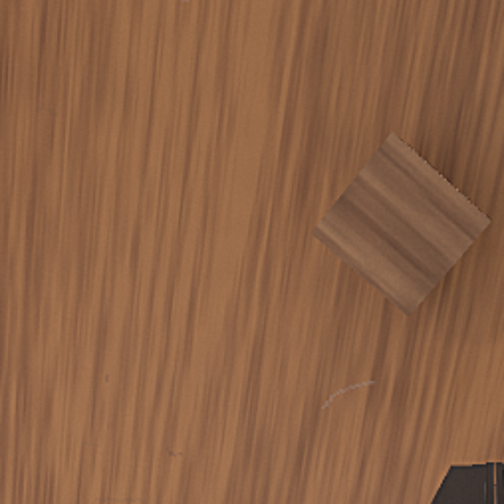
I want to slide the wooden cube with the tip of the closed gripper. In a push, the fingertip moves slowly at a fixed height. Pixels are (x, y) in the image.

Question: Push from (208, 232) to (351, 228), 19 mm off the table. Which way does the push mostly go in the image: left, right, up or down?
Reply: right

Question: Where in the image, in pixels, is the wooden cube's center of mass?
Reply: (408, 225)

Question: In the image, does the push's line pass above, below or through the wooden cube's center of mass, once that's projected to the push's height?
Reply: Through it

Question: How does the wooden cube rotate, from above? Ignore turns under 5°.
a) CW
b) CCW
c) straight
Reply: c
